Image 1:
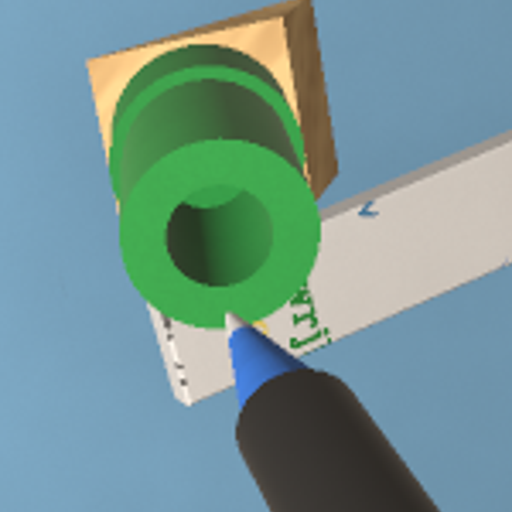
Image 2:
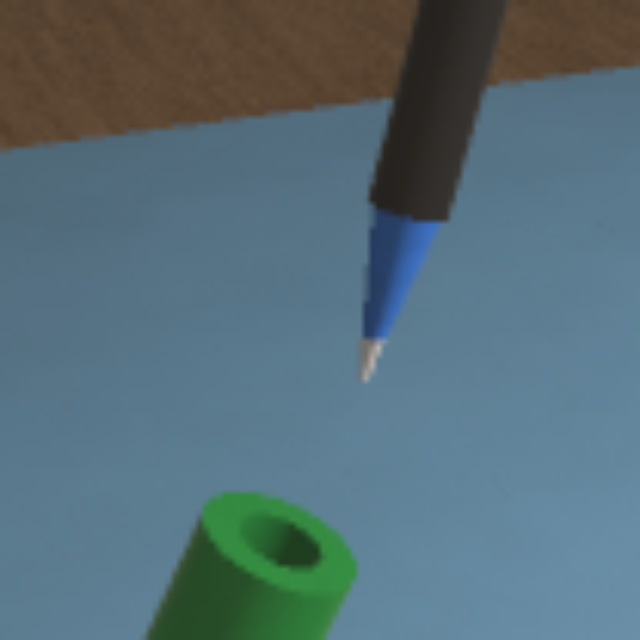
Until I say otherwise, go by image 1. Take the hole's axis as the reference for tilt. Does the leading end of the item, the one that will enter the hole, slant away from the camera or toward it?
toward

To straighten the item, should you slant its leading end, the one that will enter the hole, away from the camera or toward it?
away

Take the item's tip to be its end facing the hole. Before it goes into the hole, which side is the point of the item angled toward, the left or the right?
It's angled toward the left.

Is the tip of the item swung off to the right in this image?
No.

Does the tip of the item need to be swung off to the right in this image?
Yes.
